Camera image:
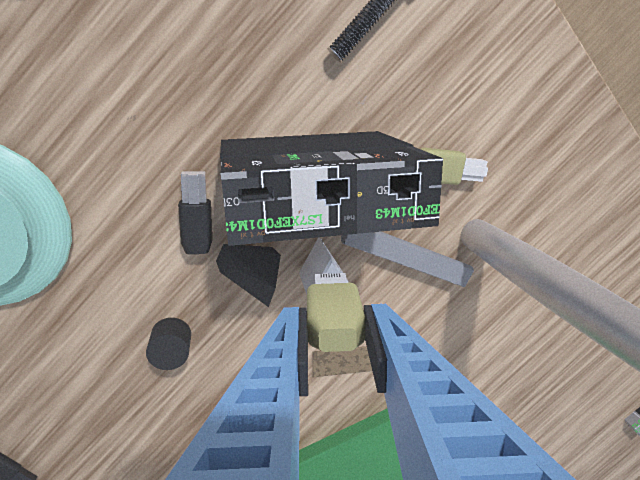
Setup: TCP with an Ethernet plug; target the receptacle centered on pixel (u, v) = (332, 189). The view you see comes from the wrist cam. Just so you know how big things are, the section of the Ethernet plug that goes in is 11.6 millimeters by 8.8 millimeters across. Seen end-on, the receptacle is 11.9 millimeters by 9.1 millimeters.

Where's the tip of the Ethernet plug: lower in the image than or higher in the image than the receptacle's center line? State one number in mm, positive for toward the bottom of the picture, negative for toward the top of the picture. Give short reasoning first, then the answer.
Tip at (330, 281), receptacle at (332, 189)
Gap along the axis ≈ 3.9 mm
Pushed straight in, it lands at (328, 276)
Its miss has a component of 87.4 px toward the bottom of the picture
Scale that way ≈ 2.48 px/mm
Offset = 87.4 / 2.48 = 35.2 mm
=> 35.2
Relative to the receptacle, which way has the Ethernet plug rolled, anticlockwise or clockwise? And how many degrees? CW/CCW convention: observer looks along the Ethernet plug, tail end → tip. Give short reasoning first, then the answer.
Across its tip, its midline runs from (315, 281) to (345, 280)
Matched to the receptacle, that would run from (315, 281) to (345, 280)
So it's rolled about 0°
=> 0°
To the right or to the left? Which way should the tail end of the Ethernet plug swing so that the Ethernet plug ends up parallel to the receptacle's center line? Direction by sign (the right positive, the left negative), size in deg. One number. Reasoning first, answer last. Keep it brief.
Tip at (330, 281)
30 mm back along its center line: (335, 319)
If it were straight, that would be at (349, 320)
The difference has a component of 14.7 px to the left
At about 3.02 px/mm, that's 14.7 / 3.02 = 4.9 mm
Its tail end leans asin(4.9 / 30) = 9° that way, so its tip points to the right
=> 9
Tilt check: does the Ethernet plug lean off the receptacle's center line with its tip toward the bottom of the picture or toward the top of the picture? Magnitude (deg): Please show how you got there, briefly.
Tip at (330, 281)
30 mm back along its center line: (335, 319)
If it were straight, that would be at (349, 320)
The difference has a component of 1.9 px toward the top of the picture
At about 2.71 px/mm, that's 1.9 / 2.71 = 0.7 mm
Its tail end leans asin(0.7 / 30) = 1° that way, so its tip points toward the bottom of the picture
=> 1° down
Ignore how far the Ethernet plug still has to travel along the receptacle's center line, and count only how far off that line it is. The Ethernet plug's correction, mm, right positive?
1.4 mm
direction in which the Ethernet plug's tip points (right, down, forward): [-0.03, -0.32, 0.95]
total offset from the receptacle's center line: 35.3 mm
